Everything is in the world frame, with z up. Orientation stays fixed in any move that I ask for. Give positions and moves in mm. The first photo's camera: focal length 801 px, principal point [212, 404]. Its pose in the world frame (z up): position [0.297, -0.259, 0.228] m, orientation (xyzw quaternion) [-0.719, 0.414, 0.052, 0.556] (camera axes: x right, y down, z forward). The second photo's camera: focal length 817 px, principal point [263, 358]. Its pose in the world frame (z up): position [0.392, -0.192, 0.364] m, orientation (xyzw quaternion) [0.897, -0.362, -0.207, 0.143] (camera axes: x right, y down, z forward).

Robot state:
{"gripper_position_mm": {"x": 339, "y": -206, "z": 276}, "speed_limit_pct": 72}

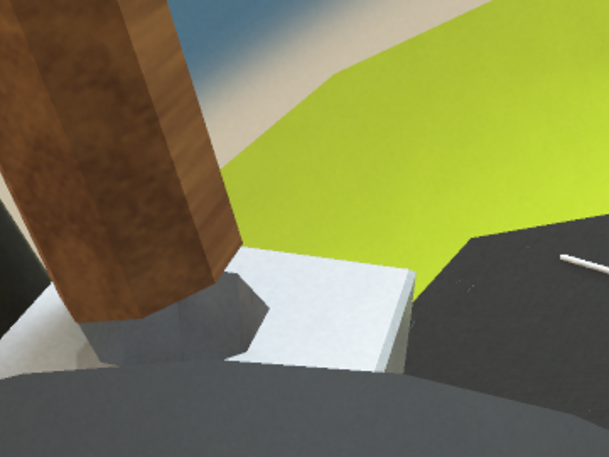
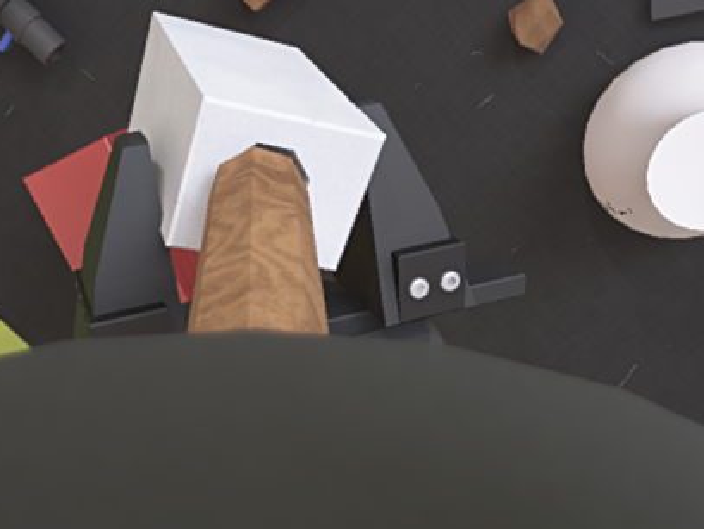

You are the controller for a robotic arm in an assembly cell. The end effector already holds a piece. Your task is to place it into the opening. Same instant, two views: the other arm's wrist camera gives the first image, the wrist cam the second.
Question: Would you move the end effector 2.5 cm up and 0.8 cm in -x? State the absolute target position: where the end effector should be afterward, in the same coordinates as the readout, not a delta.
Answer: {"x": 331, "y": -206, "z": 301}

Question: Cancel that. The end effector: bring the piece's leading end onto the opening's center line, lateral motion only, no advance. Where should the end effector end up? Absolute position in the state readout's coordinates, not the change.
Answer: {"x": 340, "y": -208, "z": 275}
